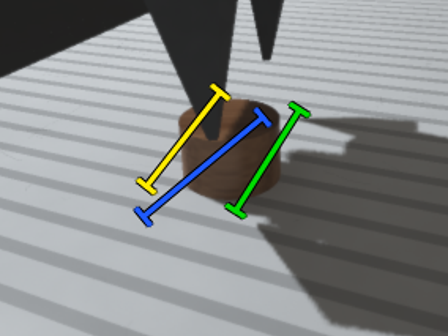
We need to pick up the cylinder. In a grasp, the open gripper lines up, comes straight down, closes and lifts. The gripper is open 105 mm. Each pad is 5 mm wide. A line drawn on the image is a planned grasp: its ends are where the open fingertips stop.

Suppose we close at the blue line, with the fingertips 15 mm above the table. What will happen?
It's held firmly, and lifts cleanly.
